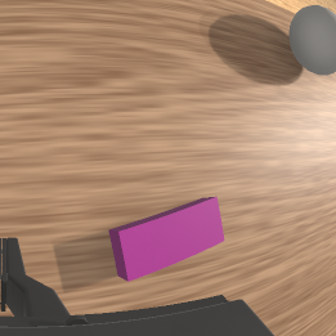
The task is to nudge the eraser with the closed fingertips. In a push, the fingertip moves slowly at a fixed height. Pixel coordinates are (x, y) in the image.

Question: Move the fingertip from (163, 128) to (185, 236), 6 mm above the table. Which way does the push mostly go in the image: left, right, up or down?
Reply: down

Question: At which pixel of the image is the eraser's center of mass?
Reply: (170, 236)

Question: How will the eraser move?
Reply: It slides, and turns clockwise by about 35° (seen from above).
